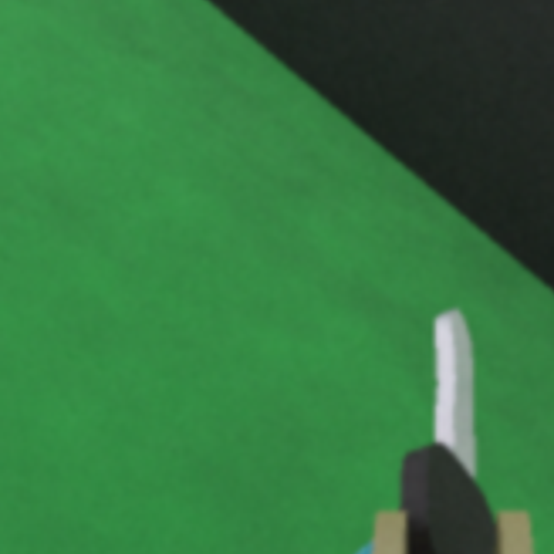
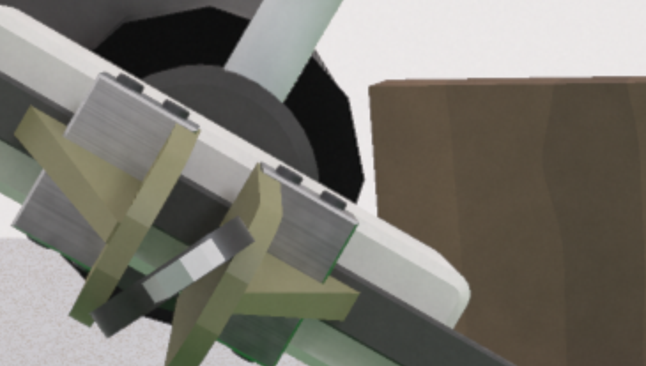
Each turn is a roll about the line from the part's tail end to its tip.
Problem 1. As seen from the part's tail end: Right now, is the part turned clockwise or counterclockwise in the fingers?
Counterclockwise
